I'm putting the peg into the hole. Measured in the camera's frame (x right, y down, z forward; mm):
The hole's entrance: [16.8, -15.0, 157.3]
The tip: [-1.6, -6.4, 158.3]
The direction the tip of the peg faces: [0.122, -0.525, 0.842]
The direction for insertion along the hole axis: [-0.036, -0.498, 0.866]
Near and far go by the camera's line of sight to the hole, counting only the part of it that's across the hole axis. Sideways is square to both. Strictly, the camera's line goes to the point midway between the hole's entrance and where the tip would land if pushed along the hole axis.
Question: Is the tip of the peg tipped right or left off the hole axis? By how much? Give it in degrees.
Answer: Right, 9°
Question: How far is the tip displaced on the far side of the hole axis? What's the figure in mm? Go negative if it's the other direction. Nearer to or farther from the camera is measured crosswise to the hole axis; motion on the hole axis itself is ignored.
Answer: 4.4
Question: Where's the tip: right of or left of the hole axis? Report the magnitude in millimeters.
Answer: Left, 19.7 mm
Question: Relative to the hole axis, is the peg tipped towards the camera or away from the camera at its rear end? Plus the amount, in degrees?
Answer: 0°
